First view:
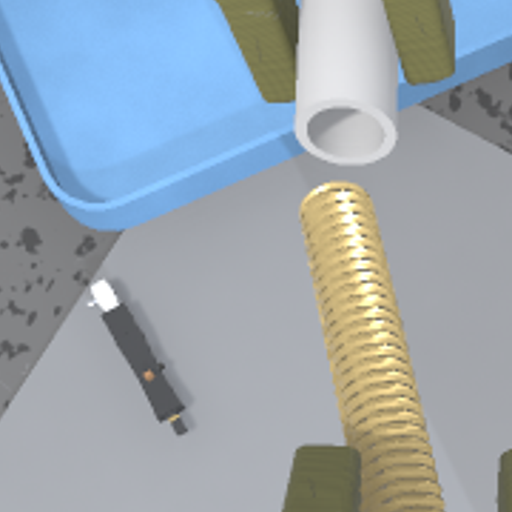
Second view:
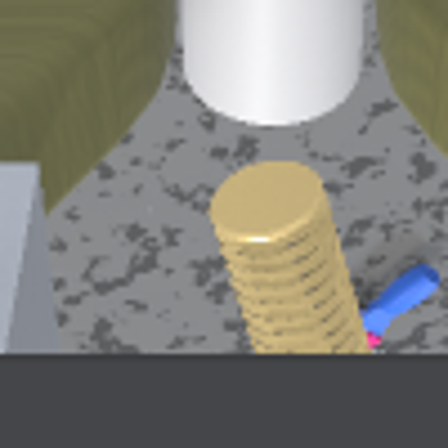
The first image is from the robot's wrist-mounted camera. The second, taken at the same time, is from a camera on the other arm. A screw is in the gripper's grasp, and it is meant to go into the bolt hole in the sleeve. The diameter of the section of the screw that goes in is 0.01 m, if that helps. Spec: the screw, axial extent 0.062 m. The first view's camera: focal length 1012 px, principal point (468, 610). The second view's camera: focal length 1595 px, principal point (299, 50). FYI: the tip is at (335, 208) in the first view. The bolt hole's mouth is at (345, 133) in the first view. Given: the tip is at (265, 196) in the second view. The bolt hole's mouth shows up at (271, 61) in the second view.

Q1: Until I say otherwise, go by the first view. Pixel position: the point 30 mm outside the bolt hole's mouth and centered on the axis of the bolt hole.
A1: (339, 340)

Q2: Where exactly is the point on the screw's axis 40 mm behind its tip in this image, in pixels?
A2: (394, 471)

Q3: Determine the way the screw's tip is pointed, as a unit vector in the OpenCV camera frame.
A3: [-0.22, -0.91, 0.36]

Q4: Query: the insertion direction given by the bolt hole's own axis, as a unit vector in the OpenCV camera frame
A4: [0.00, -0.98, 0.19]

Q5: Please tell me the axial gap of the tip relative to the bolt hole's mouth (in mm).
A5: 12.8 mm

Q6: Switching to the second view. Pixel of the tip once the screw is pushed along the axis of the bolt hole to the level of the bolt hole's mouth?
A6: (268, 85)

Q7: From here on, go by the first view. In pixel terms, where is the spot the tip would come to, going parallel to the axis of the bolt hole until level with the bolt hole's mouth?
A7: (338, 120)

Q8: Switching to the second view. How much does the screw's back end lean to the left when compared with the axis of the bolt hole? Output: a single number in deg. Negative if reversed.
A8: -14

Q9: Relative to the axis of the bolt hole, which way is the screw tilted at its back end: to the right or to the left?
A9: right

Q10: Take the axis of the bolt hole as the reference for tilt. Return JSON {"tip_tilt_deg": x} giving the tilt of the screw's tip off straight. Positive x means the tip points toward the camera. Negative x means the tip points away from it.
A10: {"tip_tilt_deg": -8}

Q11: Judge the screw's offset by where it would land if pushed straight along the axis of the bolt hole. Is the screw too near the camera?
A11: Yes

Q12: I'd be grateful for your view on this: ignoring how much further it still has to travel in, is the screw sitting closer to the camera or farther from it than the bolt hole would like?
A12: closer
